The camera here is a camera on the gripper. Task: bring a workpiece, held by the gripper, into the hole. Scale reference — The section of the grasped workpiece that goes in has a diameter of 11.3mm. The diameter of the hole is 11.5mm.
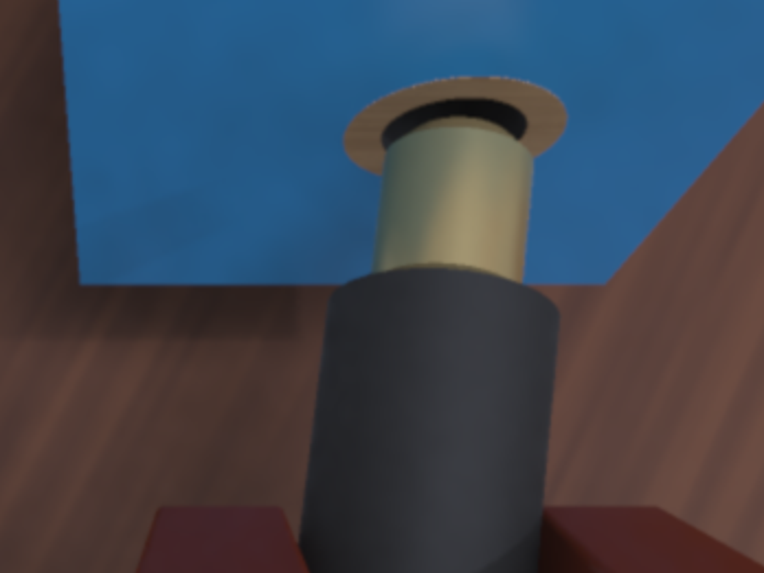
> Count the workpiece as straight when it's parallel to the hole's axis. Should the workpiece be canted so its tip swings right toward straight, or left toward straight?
Left

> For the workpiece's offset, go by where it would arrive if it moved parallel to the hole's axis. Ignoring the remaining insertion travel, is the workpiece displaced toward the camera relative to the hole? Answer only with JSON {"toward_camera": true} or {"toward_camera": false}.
{"toward_camera": true}
